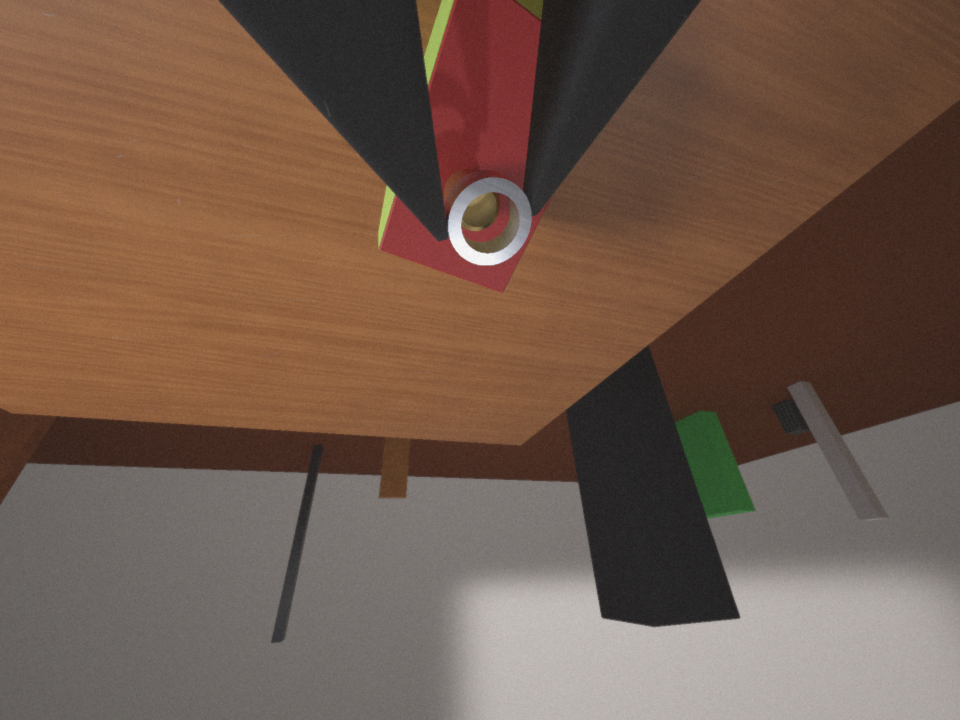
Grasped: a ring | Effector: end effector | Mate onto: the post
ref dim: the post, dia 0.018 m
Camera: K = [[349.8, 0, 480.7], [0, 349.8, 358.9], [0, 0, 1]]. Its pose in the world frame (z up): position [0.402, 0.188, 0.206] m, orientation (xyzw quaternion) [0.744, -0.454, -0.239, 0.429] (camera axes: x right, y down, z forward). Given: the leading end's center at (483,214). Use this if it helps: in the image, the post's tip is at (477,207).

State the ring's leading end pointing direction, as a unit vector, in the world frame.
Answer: [-0.37, 0.03, -0.93]
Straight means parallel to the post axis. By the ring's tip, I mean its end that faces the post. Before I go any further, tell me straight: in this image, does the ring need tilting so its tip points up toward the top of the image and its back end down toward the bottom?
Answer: No
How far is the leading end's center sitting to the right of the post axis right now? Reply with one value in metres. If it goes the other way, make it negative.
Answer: 0.000
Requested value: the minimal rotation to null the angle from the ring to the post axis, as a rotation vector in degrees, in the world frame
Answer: [-1, 3, 1]
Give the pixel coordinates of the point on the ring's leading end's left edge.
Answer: (443,216)
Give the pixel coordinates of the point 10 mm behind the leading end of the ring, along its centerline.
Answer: (490,224)
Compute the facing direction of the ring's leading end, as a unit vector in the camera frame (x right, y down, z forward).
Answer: [-0.23, -0.62, 0.75]
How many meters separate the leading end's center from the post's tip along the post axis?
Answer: 0.010 m
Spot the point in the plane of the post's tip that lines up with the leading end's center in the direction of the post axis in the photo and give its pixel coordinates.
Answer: (476,207)
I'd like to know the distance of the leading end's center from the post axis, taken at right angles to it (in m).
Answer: 0.000 m
